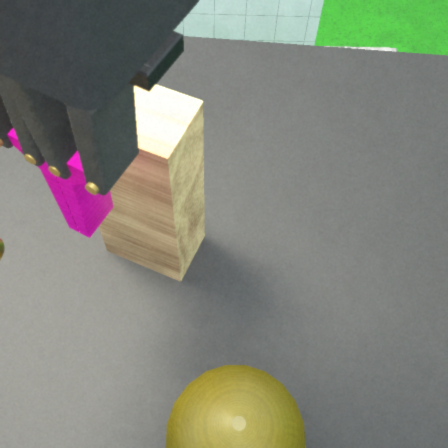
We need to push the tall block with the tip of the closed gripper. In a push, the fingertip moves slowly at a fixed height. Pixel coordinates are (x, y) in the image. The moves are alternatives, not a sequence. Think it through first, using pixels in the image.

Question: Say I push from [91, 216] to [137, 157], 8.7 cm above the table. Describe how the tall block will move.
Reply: Center of mass: [146, 188]
The push is 8.7 cm up, and the edge of the base is 1.7 cm past the center of mass.
Tipping takes table friction over about 0.2, and most tables have more.
Answer: It starts to tip over.

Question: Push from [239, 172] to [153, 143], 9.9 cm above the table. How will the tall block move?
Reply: Center of mass: [146, 188]
The push is 9.9 cm up, and the edge of the base is 2.4 cm past the center of mass.
Tipping takes table friction over about 0.2, and most tables have more.
Answer: It starts to tip over.
